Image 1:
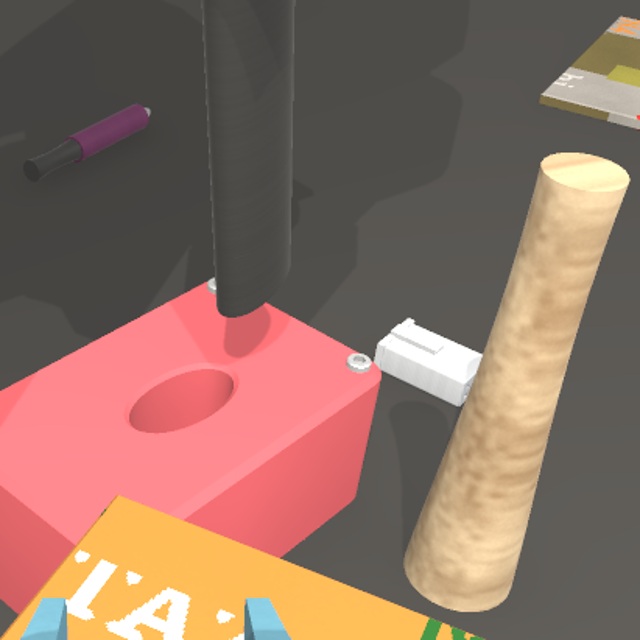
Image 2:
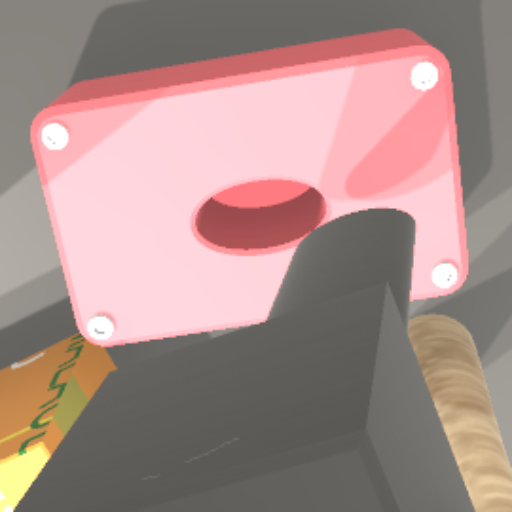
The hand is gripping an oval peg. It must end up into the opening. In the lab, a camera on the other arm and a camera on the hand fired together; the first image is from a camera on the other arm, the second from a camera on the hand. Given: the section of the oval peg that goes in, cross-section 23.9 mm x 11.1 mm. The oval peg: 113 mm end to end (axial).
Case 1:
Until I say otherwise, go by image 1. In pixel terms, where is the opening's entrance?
(182, 396)

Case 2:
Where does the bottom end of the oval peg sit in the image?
(254, 281)

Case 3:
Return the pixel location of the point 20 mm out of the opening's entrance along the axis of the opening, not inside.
(188, 315)

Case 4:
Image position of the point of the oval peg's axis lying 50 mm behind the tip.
(250, 48)

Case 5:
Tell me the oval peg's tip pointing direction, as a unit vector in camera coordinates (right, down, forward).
[0.08, 0.69, 0.72]

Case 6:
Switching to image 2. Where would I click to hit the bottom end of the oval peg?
(353, 242)

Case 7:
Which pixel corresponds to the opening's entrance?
(260, 216)

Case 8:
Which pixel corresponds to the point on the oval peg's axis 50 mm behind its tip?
(325, 352)

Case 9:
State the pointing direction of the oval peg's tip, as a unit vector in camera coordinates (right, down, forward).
[0.16, -0.40, 0.90]

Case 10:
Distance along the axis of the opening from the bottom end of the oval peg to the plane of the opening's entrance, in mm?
21.3 mm

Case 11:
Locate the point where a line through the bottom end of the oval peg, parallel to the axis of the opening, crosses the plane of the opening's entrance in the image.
(345, 212)

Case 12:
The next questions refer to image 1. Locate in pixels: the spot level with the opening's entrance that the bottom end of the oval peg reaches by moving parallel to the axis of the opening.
(244, 366)

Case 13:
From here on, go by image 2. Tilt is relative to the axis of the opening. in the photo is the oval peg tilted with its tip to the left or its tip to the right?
right

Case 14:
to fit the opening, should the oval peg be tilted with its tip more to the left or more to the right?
left

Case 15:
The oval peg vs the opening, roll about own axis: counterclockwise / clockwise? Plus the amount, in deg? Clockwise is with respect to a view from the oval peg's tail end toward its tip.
counterclockwise, 13°

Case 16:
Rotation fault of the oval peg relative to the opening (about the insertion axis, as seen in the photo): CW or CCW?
CCW

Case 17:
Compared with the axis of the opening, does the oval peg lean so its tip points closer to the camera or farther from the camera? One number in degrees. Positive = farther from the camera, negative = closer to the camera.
0

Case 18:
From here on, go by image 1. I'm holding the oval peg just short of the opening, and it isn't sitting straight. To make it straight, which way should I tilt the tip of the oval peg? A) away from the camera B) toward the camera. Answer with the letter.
B

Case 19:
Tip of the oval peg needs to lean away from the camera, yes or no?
No
